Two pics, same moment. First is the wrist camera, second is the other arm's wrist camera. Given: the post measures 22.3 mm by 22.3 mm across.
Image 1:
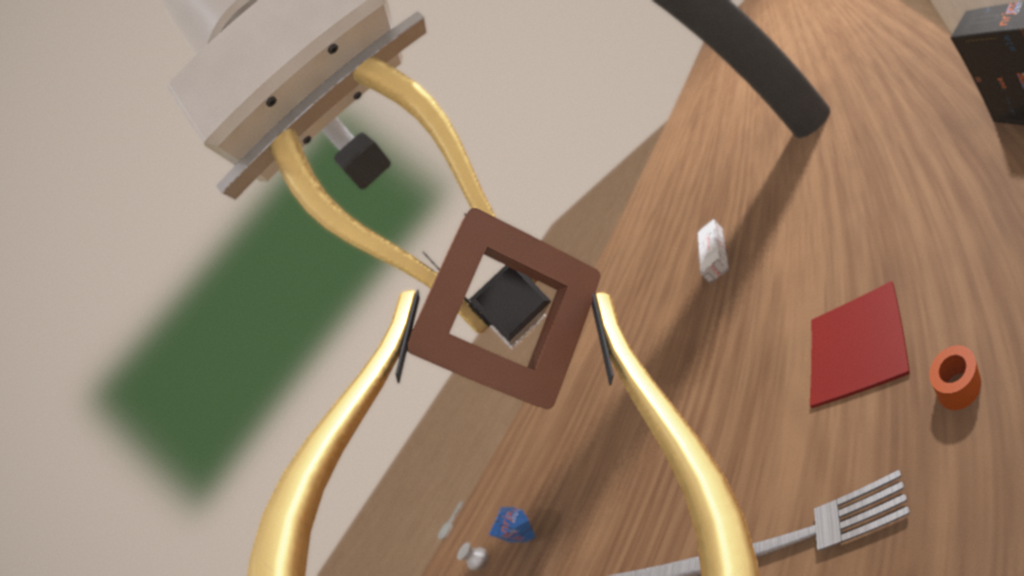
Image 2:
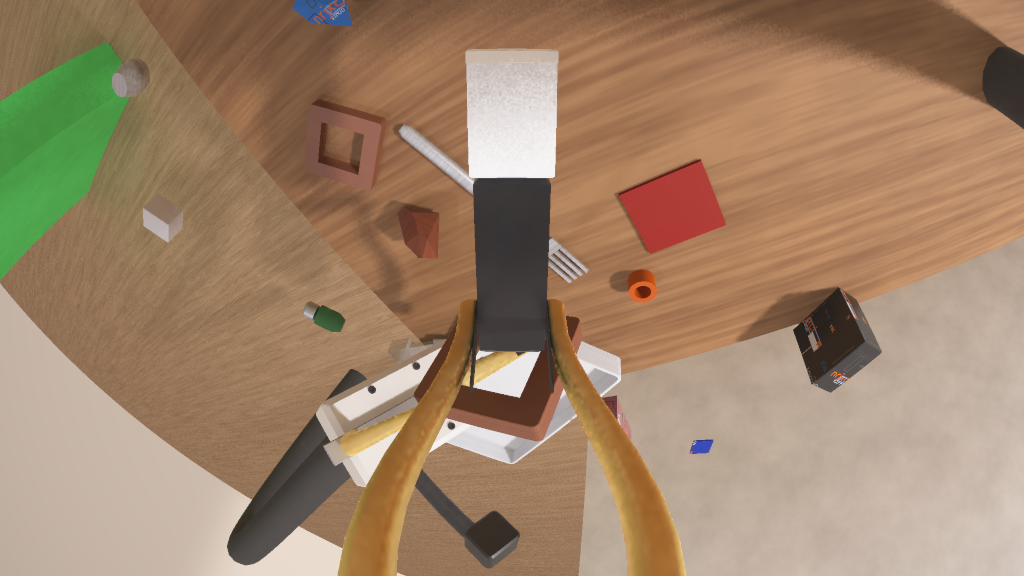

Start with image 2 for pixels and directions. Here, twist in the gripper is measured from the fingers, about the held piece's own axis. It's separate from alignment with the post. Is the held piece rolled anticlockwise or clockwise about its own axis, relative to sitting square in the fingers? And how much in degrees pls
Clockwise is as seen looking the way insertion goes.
22° clockwise
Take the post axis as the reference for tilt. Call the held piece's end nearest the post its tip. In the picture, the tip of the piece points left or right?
left
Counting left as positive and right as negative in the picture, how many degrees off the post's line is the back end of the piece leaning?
-13°
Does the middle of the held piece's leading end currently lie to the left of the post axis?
Yes
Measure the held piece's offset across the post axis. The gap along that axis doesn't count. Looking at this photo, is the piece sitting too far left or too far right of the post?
It's sitting too far left.
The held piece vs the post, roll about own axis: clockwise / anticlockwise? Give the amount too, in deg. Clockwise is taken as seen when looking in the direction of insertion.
24° anticlockwise
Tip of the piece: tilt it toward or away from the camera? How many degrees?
Away, 13°
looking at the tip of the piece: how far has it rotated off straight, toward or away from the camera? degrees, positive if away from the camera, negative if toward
-13°
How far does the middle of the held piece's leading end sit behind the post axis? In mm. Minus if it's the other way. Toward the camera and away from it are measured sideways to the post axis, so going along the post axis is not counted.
2.7
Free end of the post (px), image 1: [509, 299]
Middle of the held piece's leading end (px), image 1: [503, 311]
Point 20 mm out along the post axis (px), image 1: [508, 291]
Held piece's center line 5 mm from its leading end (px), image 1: [507, 310]
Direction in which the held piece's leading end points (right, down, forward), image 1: [-0.30, 0.14, 0.94]
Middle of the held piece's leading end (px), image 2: [497, 357]
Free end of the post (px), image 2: [511, 337]
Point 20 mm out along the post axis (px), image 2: [511, 379]
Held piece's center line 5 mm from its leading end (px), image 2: [500, 365]
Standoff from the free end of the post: 11.2 mm
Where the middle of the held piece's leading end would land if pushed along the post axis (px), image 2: [497, 333]
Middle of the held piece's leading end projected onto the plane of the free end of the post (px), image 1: [504, 314]
